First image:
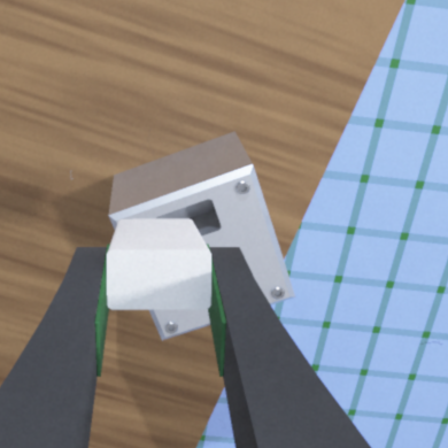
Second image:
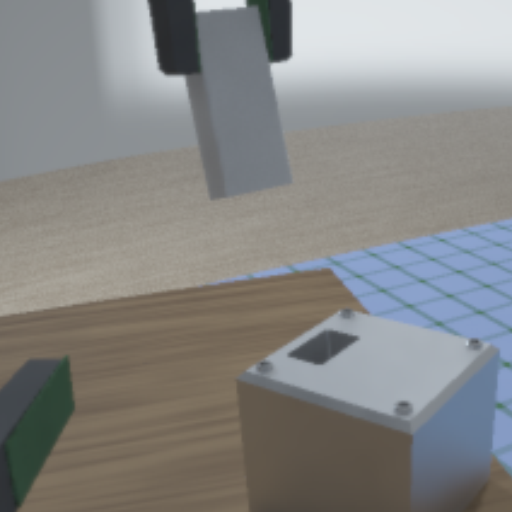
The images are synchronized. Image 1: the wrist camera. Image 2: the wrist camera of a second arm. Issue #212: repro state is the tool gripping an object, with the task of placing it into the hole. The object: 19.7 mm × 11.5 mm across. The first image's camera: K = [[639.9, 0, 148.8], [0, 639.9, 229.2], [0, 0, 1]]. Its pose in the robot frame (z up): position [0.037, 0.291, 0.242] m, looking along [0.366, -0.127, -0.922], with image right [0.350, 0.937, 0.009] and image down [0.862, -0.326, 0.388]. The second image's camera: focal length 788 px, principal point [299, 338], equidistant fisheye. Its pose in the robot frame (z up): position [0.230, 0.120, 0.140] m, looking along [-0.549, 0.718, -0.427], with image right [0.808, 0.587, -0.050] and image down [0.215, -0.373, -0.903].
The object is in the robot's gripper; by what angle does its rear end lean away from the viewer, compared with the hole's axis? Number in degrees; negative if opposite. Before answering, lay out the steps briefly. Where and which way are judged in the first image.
If it were straight, the object would be seen about 24° from end-on
It's seen about 9° from end-on
Its rear end leans 24 - 9 = 15° toward the viewer, so its tip points away from the viewer
Final answer: -15
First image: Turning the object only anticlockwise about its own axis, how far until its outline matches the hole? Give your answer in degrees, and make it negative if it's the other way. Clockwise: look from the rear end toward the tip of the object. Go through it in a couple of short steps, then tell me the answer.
Across its tip, its midline runs from [117, 241] to [193, 240]
Matched to the hole, that would run from [120, 253] to [190, 227]
So it's rolled about 20° clockwise
Final answer: 20
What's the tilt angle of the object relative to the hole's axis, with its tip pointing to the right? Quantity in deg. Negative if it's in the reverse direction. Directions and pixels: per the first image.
-2
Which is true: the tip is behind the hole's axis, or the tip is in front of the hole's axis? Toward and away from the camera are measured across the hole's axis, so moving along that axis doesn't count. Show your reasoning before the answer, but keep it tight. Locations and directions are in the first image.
The first image: tip at [155, 240], hole at [188, 223]
The second image: tip at [251, 191], hole at [323, 346]
Let g be the gap along the axis, d the offset away from the first image's camera, and s the offset to the right in the first image
s ≈ -10.1 mm
In the first image it looks 3.0 mm out along the axis: 0.38 g + 0.92 d + 0.06 s = 3.0
In the second image it looks 40.5 mm out along the axis: 0.9 g - 0.33 d + 0.29 s = 40.5
Solving: g = 43.2 mm, d = -13.9 mm
Final answer: In front
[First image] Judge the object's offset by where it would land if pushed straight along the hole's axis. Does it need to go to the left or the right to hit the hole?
right
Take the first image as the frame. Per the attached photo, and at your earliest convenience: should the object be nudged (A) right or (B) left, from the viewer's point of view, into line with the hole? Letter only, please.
A
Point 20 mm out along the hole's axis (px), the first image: [192, 248]
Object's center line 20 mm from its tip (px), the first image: [156, 254]
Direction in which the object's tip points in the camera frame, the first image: [0.00, -0.14, 0.99]
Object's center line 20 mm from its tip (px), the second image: [236, 116]
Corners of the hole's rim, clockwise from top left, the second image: [284, 355], [326, 328], [361, 337], [320, 366]
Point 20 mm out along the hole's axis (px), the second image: [321, 277]
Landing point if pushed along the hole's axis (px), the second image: [262, 342]
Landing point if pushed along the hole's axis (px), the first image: [153, 187]
